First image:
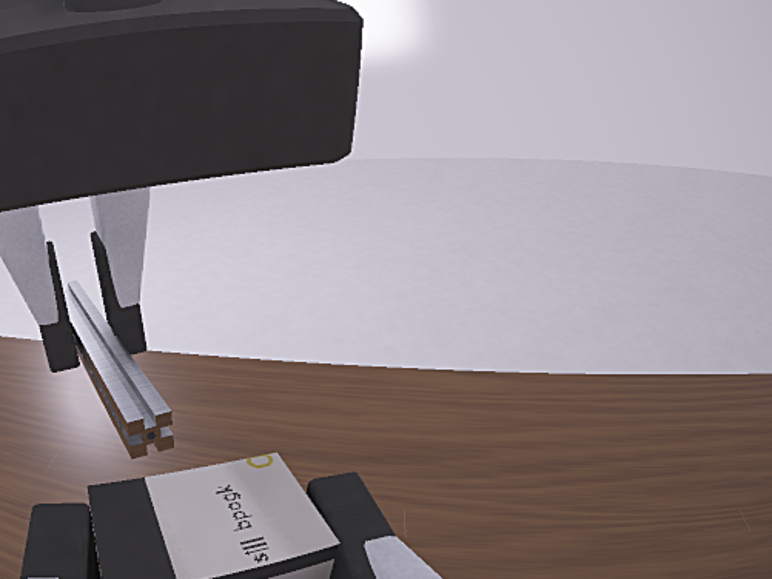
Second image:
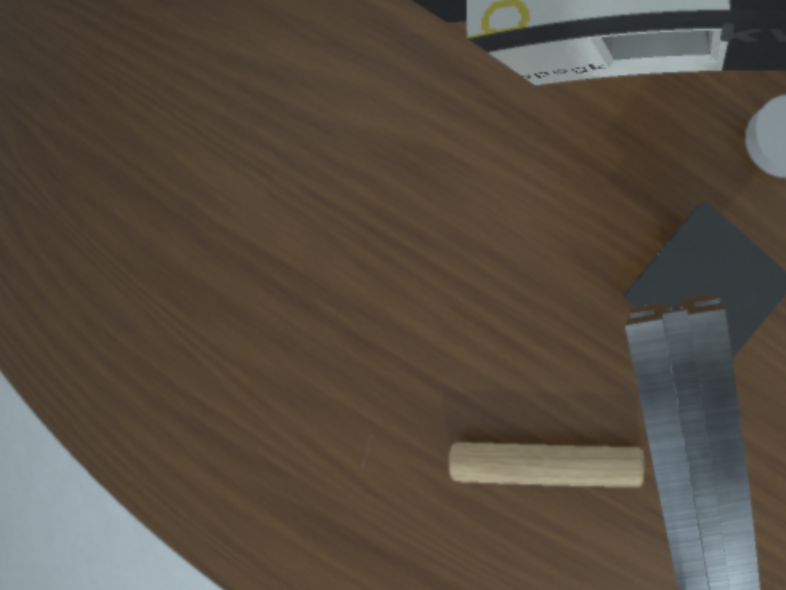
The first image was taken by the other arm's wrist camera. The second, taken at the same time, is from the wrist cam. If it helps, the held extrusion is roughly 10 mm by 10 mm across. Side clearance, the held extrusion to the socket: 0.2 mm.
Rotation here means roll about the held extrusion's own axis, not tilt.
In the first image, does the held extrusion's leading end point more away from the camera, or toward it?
Toward
